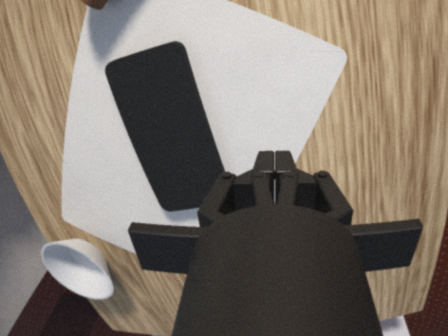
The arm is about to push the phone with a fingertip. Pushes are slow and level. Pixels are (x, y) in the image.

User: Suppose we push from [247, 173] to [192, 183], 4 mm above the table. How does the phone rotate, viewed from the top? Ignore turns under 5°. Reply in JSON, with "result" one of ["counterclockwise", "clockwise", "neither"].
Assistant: {"result": "clockwise"}
